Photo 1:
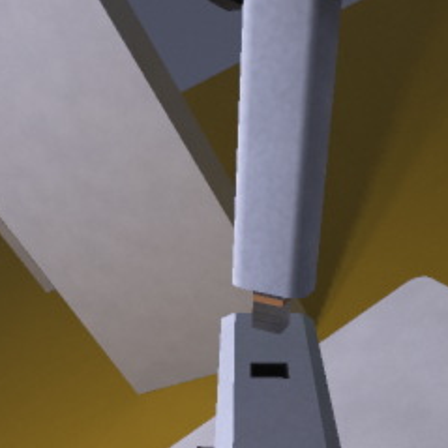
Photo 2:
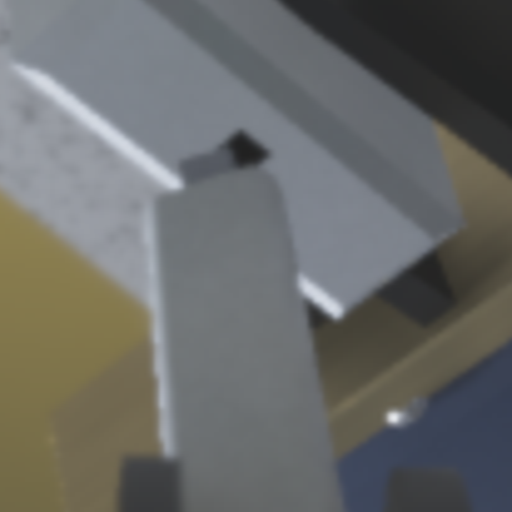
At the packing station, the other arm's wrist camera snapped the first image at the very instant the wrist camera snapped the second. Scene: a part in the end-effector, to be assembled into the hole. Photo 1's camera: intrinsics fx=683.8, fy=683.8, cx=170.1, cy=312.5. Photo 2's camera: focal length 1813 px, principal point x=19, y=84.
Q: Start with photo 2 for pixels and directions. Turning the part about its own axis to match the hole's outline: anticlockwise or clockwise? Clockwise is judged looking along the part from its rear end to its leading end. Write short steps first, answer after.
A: Across its leading end, its midline runs from x=185, y=175 to x=234, y=159
Matched to the hole, that would run from x=191, y=182 to x=228, y=151
So it's rolled about 25° clockwise
So: anticlockwise
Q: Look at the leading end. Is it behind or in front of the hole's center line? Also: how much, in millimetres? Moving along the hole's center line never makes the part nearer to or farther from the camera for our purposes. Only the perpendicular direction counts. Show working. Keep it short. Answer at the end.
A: Photo 2: leading end at x=210, y=167, hole at x=235, y=159
Photo 1: leading end at x=270, y=327, hole at x=269, y=370
Let g be the gap along the axis, d the offset away from photo 2's camera, and s the offset to the right in photo 2
s ≈ -1.8 mm
In photo 2 it looks 0.3 mm out along the axis: 0.59 g + 0.81 d + 0.01 s = 0.3
In photo 1 it looks 5.0 mm out along the axis: 0.86 g - 0.43 d - 0.29 s = 5.0
Solving: g = 4.0 mm, d = -2.5 mm
So: in front, 2.5 mm
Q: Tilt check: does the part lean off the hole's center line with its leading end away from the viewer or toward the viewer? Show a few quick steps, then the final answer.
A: If it were straight, the part would be seen about 37° from end-on
It's seen about 34° from end-on
Its rear end leans 37 - 34 = 3° toward the viewer, so its leading end points away from the viewer
So: away
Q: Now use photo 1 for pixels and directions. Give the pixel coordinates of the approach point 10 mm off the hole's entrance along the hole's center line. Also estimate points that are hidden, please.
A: x=272, y=290
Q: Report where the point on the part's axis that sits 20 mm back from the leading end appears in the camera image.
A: x=281, y=152
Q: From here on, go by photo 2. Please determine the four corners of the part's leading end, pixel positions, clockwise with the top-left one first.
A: x=179, y=160, x=228, y=144, x=240, y=174, x=191, y=189
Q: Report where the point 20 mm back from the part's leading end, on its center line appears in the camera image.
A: x=235, y=357
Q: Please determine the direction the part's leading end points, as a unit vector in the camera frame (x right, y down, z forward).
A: [0.02, -0.52, 0.85]
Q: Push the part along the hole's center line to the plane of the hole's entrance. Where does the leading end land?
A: x=205, y=134
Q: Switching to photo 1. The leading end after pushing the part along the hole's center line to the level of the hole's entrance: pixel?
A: x=269, y=356
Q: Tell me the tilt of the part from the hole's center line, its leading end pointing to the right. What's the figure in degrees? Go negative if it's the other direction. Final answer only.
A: -1
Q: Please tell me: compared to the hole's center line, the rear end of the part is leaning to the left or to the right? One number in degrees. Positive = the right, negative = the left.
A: 1
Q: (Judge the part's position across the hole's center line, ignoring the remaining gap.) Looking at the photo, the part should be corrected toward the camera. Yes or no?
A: Yes
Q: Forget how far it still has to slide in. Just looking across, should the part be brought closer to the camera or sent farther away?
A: closer
